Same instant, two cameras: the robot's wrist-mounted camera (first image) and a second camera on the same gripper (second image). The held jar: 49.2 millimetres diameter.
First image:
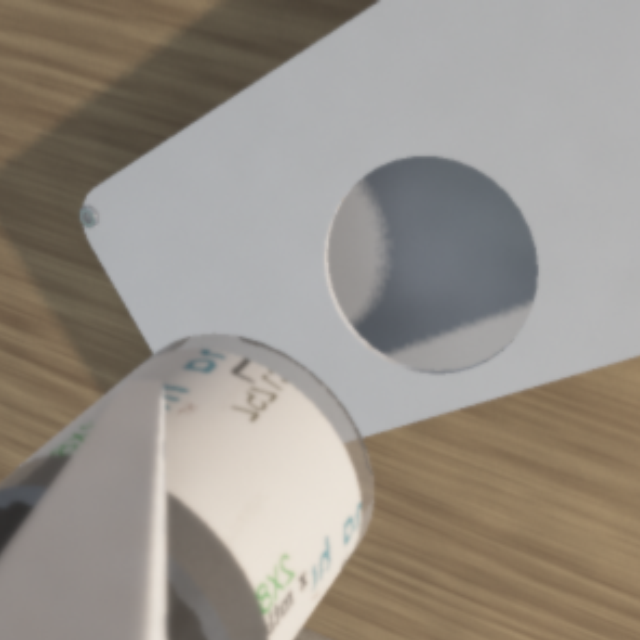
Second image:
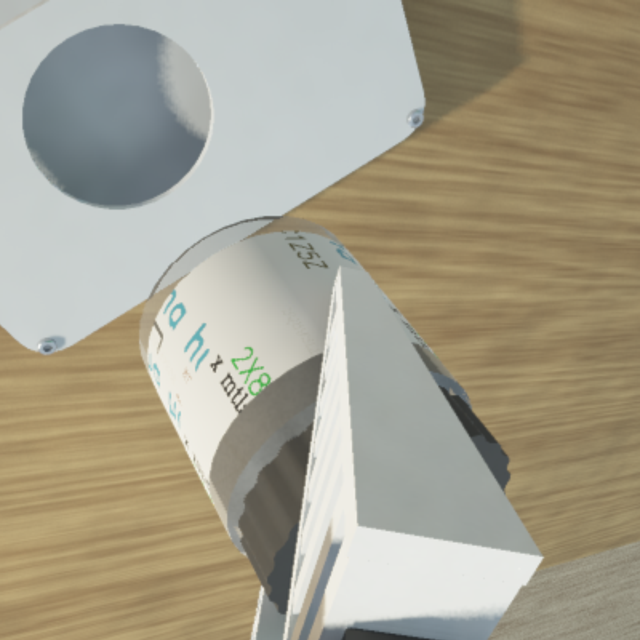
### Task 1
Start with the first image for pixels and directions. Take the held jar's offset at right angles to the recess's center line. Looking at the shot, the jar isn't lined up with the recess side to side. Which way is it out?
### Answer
Left
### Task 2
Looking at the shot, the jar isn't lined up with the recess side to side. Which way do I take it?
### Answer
Right
